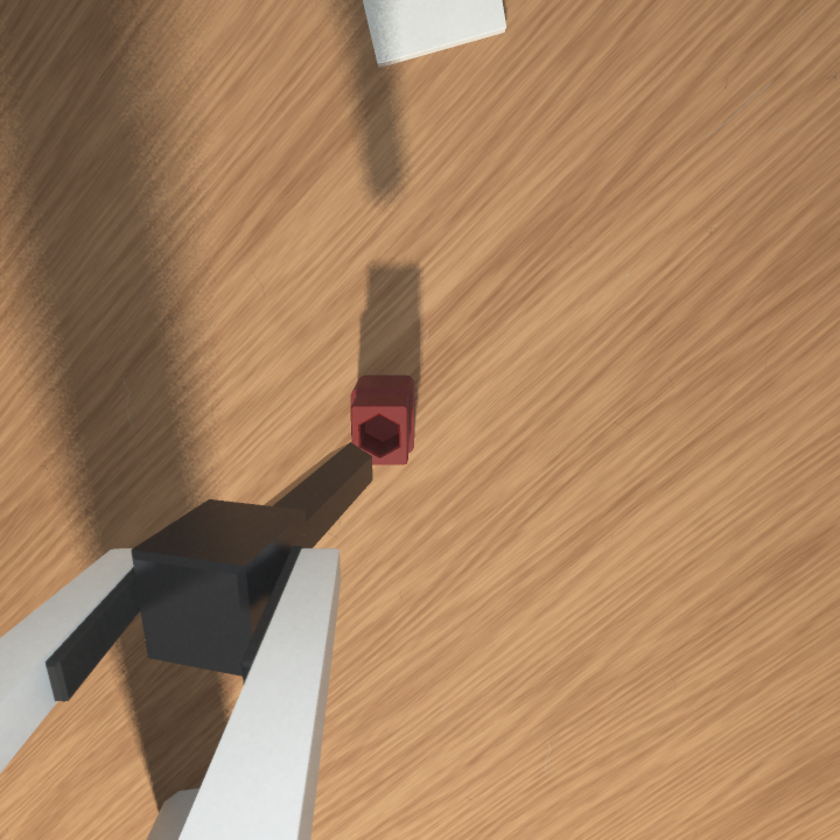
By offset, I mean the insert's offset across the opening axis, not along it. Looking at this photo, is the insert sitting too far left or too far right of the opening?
It's sitting too far left.

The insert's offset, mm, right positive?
-5.7 mm

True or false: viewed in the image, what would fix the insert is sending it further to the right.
True

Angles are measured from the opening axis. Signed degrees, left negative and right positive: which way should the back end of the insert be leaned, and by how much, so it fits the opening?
+13.6°

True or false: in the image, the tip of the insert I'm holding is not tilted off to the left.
True

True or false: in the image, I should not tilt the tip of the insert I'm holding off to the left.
False
